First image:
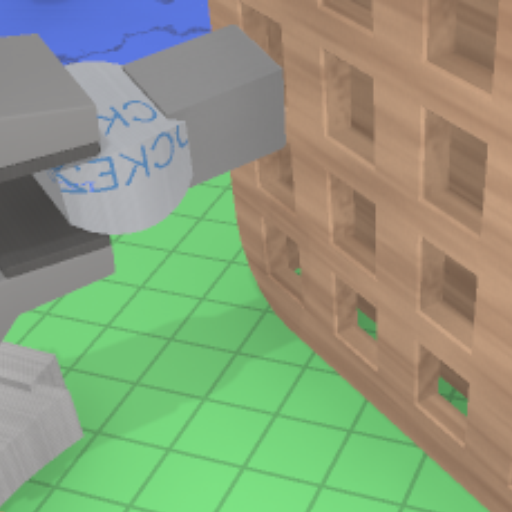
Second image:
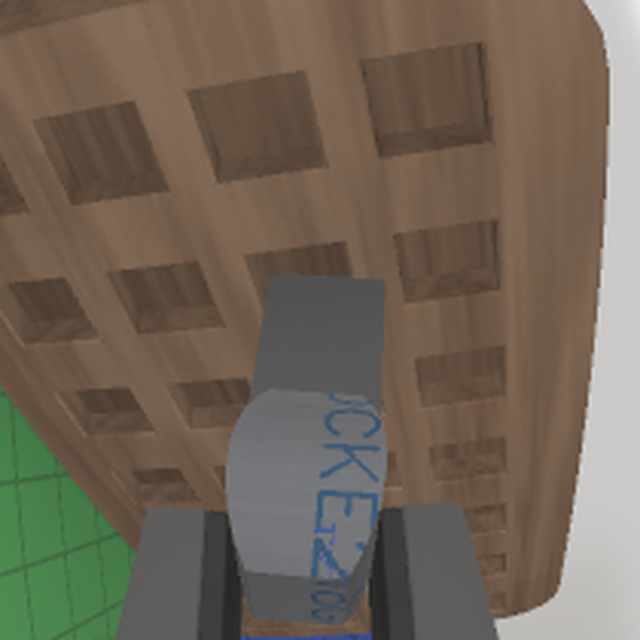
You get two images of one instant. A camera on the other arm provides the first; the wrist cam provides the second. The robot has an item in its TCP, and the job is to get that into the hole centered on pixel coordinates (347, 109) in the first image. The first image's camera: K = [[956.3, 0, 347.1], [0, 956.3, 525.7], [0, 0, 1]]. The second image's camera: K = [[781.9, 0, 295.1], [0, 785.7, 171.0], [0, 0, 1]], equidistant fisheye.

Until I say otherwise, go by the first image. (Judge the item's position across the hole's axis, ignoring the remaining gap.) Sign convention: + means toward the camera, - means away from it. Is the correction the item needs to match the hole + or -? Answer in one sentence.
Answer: The correction is +.
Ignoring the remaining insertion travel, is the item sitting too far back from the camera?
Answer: Yes.
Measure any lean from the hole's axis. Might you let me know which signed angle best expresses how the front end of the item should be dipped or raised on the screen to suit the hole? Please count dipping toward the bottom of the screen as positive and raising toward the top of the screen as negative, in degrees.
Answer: +3.5°
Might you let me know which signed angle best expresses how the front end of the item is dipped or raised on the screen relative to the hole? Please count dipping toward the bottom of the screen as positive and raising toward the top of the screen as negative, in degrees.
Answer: -3.5°
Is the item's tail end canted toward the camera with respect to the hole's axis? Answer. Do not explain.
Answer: no
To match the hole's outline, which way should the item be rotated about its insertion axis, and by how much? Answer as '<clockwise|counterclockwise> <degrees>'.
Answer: counterclockwise 11.2
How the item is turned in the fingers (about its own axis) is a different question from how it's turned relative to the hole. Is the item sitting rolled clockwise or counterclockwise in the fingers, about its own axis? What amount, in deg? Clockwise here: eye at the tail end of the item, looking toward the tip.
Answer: counterclockwise, 0.1°
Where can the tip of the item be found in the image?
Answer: (262, 85)
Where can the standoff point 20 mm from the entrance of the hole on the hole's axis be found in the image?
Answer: (243, 145)
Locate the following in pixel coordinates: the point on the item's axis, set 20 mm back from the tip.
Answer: (153, 129)
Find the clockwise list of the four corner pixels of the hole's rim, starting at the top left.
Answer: (321, 50), (371, 80), (372, 167), (325, 135)
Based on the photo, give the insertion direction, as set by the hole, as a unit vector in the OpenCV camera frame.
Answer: [0.83, -0.44, 0.36]
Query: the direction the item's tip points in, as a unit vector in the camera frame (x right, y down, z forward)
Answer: [0.82, -0.48, 0.30]
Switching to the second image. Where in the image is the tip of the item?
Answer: (327, 312)
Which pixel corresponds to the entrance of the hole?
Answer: (302, 286)
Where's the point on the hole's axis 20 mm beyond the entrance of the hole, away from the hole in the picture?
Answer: (299, 398)
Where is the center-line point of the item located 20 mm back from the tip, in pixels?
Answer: (314, 445)
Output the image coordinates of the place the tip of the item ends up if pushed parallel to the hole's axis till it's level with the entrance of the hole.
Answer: (327, 248)
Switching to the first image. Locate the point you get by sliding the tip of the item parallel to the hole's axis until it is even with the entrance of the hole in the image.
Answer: (323, 66)
